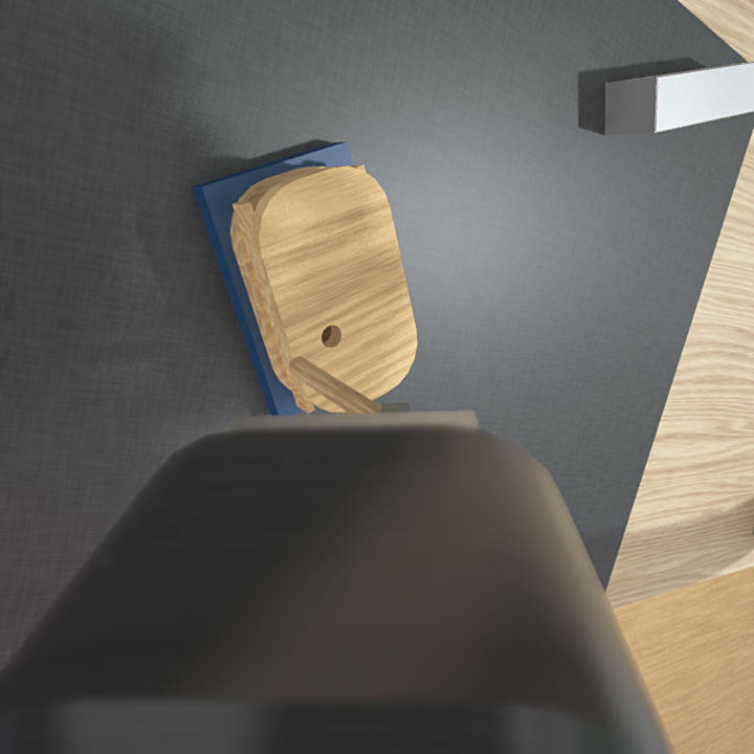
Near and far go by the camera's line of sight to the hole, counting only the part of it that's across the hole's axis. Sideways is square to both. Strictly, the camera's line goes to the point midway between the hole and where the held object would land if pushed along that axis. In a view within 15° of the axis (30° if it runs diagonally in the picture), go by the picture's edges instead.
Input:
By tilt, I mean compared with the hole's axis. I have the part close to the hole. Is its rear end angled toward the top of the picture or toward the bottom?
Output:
Bottom
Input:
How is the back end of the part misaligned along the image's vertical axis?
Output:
Tilted down
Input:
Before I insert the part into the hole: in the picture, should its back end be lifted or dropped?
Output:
Lifted
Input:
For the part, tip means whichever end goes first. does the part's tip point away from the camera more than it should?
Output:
no
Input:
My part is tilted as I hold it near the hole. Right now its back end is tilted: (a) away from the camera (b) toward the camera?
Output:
a
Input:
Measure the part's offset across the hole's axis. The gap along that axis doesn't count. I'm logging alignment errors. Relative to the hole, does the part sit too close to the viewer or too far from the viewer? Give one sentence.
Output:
It sits too close to the viewer.
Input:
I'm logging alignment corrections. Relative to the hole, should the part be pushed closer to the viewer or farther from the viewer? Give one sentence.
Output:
It should be pushed farther from the viewer.
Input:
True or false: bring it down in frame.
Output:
False
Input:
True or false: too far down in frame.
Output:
True
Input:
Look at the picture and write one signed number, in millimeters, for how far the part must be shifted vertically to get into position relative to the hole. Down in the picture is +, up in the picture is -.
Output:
-14.6 mm
